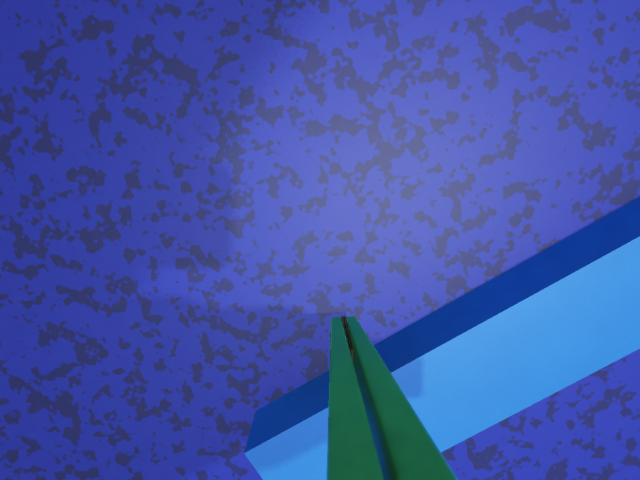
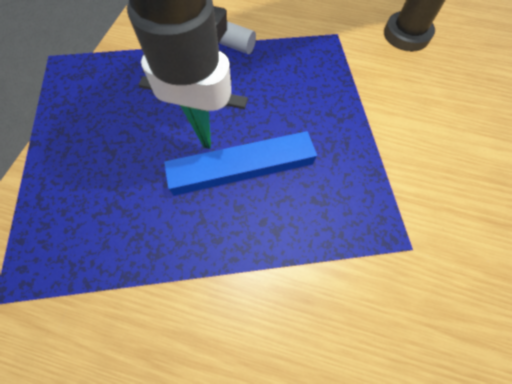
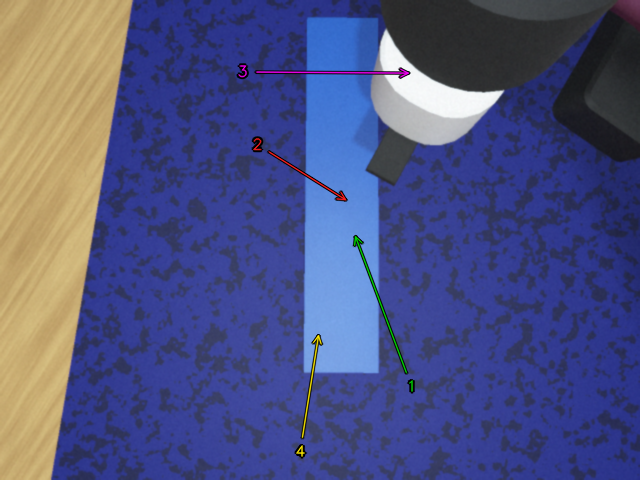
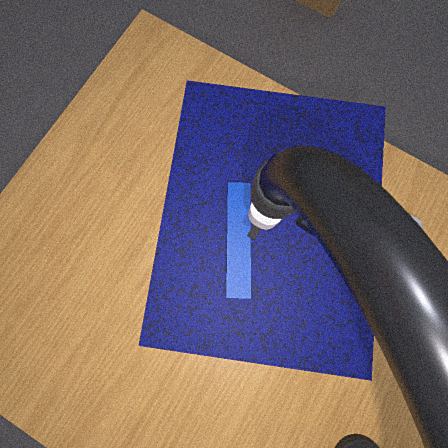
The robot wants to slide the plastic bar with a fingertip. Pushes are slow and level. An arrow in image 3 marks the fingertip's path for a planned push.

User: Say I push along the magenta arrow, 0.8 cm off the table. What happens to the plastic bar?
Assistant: It slides, and turns clockwise by about 30° (seen from above).
